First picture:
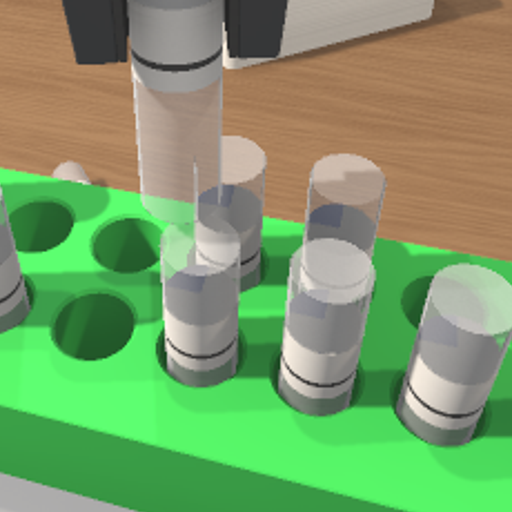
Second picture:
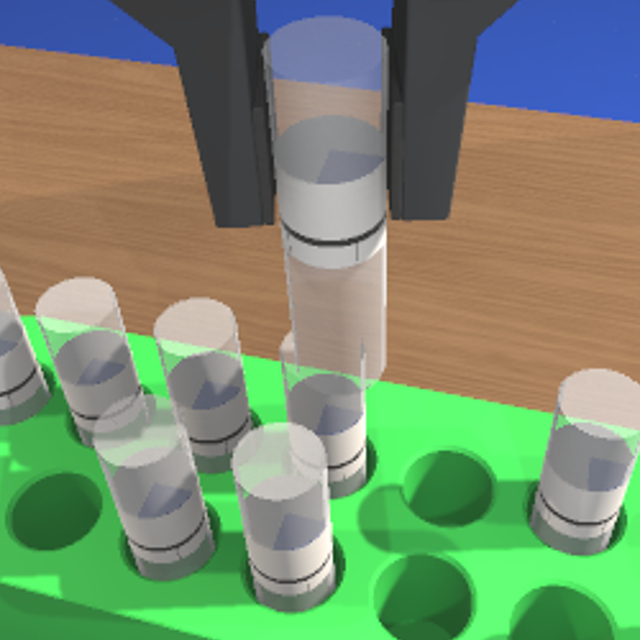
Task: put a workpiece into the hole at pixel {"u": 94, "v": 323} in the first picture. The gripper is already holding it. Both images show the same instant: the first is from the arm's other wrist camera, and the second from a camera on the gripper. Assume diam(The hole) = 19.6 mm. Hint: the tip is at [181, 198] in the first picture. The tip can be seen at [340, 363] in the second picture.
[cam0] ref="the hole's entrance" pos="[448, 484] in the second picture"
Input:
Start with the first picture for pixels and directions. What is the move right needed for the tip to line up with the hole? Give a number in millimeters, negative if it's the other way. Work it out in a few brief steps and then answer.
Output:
Tip at [181, 198], hole at [94, 323]
Gap along the axis ≈ 40.9 mm
Pushed straight in, it lands at [185, 319]
Its miss has a component of 91.4 px right
Scale that way ≈ 4.15 px/mm
Offset = 91.4 / 4.15 = 22.0 mm
=> -22.0
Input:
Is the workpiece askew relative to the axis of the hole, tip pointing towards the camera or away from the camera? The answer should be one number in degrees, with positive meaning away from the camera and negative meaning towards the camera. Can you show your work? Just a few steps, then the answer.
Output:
Tip at [181, 198]
30 mm back along its center line: [177, 79]
If it were straight, that would be at [177, 82]
The difference has a component of 3.8 px away from the camera
At about 3.24 px/mm, that's 3.8 / 3.24 = 1.2 mm
Its top leans asin(1.2 / 30) = 2° that way, so its tip points towards the camera
=> -2
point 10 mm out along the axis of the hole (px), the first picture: [89, 297]
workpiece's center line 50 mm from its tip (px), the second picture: [329, 142]
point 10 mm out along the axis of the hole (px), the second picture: [450, 457]
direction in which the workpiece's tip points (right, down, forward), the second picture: [0.04, 0.69, 0.72]
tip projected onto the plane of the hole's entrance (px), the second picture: [346, 489]
